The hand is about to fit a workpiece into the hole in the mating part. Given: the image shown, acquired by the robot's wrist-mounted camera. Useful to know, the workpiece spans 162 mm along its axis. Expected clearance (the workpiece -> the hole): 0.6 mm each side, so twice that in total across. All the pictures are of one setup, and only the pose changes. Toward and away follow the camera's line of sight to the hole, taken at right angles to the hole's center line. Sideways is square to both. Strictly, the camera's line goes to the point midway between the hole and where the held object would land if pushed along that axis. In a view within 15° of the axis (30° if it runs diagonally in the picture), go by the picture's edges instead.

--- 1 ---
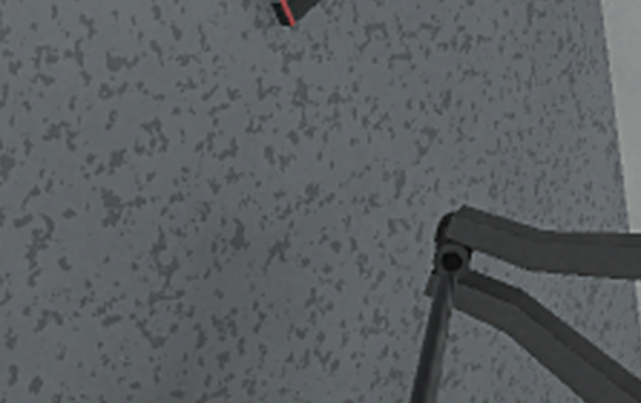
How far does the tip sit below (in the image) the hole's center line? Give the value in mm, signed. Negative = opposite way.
-1.9

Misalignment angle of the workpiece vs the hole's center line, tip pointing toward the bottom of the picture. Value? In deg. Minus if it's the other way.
0.0

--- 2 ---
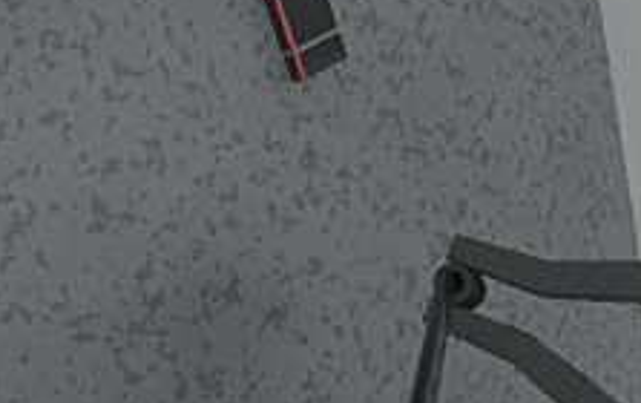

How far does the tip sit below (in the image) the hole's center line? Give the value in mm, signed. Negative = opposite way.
-0.1

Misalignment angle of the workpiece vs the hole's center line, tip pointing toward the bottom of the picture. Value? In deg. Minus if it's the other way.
-18.5

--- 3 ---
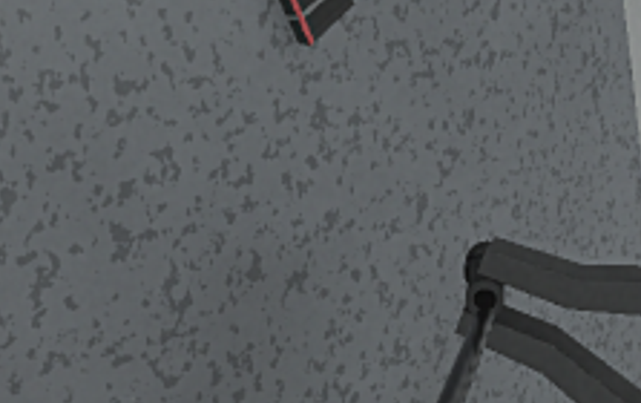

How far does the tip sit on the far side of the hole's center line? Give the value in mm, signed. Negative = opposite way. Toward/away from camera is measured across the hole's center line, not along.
2.6

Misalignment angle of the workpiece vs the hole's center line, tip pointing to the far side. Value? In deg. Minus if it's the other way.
4.3

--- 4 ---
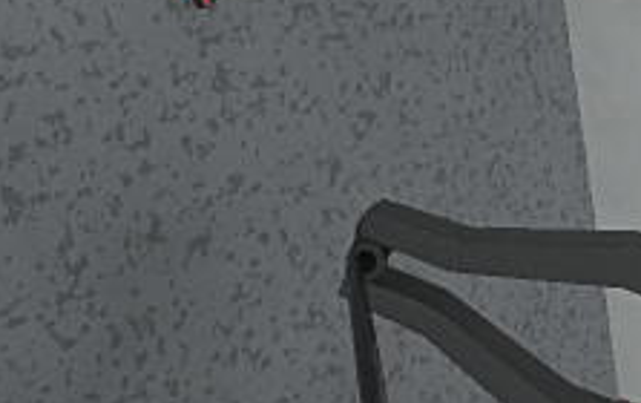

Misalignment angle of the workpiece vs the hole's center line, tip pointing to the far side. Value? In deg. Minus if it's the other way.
4.8

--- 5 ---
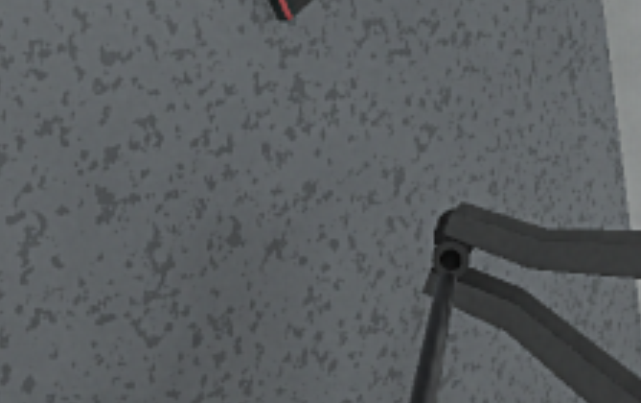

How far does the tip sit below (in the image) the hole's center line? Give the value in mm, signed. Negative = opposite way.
0.0

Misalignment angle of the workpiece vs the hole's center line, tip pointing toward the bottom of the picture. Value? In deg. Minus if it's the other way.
0.0

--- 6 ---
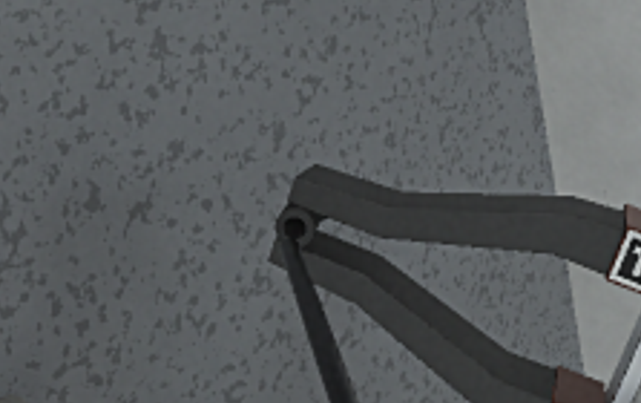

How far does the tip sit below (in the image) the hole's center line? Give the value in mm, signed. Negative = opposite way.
2.3

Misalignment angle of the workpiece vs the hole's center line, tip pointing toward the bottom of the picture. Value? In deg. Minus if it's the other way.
-1.2

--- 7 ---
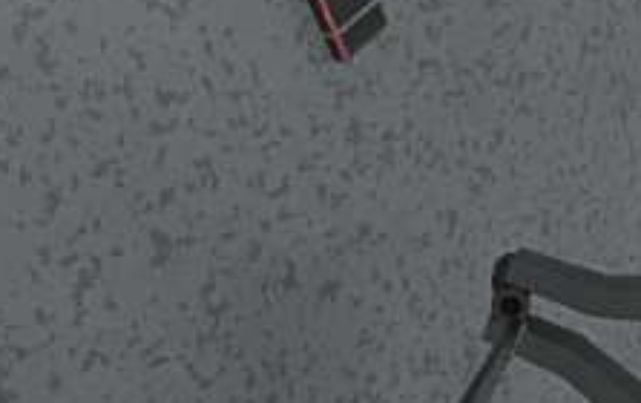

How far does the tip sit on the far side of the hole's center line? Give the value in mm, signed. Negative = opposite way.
0.2

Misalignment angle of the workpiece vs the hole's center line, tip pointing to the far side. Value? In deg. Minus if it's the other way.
3.2
